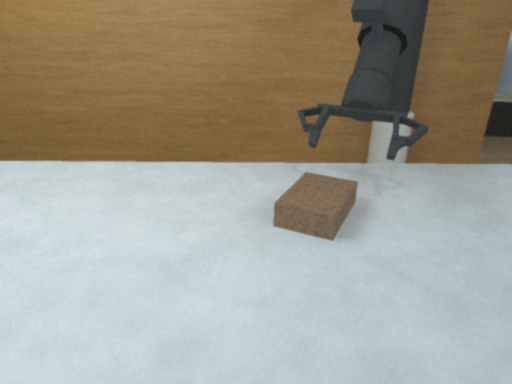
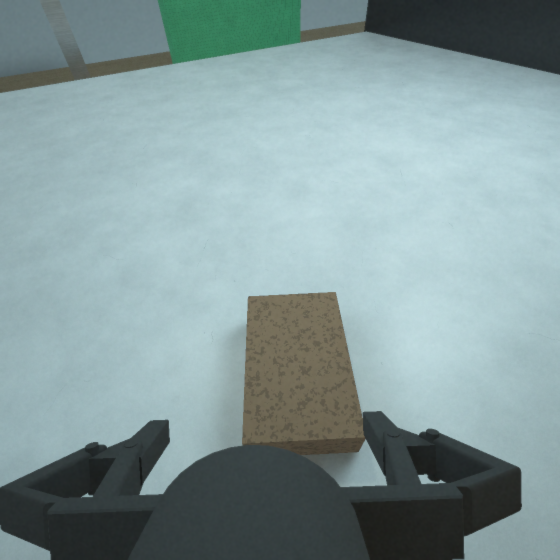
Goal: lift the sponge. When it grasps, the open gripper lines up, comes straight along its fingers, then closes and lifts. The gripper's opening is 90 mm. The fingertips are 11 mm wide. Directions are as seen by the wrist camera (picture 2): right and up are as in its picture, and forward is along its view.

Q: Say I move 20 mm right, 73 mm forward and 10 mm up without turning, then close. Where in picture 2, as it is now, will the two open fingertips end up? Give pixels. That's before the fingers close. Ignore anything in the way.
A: (235, 366) and (363, 360)

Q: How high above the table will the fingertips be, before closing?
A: 19 mm

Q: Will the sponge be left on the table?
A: No.
